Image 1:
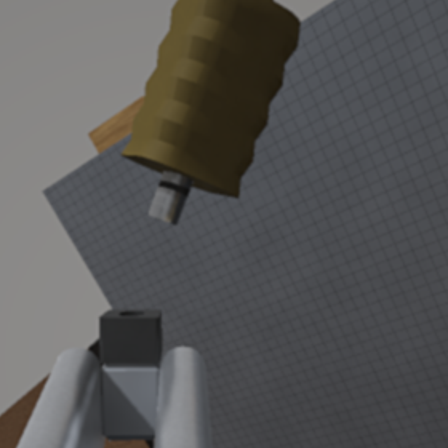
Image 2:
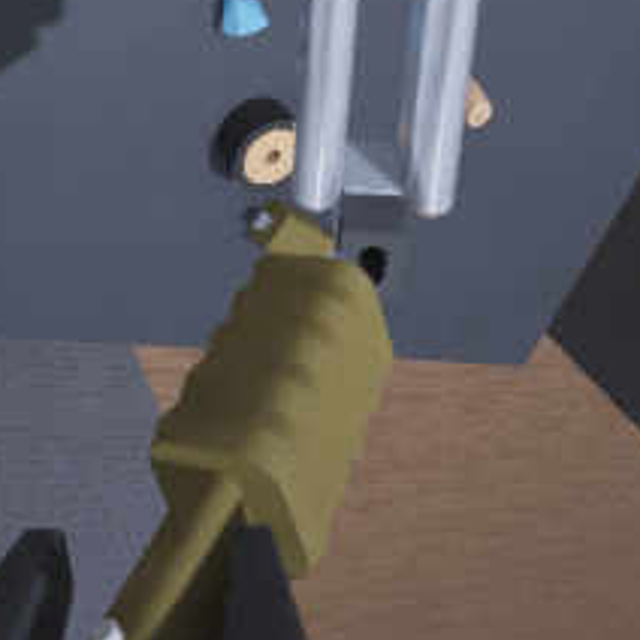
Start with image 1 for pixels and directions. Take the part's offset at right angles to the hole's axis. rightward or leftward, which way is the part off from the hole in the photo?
rightward
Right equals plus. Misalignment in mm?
5.7 mm
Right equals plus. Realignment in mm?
-5.7 mm
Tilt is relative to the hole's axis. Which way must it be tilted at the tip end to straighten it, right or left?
right
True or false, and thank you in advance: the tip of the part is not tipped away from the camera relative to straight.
False
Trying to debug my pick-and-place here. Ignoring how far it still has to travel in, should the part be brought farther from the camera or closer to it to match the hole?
Farther
